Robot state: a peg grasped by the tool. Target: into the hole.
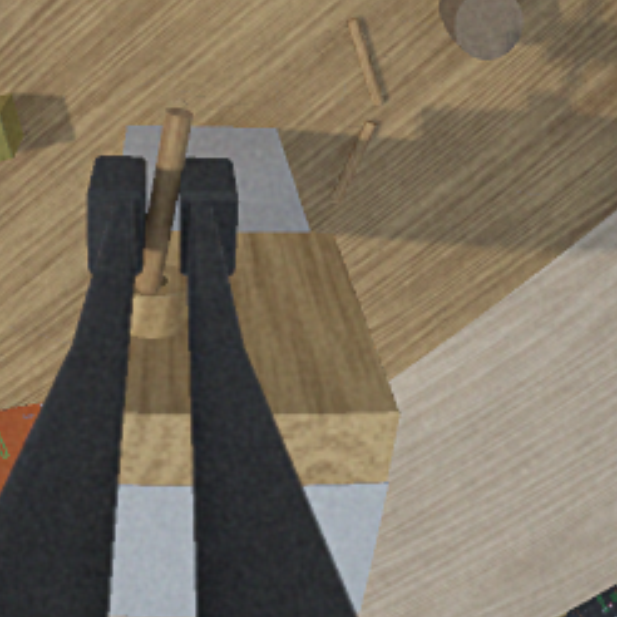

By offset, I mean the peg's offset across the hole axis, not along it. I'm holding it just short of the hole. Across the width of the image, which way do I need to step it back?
To the right.
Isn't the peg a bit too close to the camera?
Yes
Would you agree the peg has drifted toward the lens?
Yes
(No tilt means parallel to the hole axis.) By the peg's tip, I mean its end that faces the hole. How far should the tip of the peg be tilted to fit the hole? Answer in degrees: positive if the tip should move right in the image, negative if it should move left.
+8°
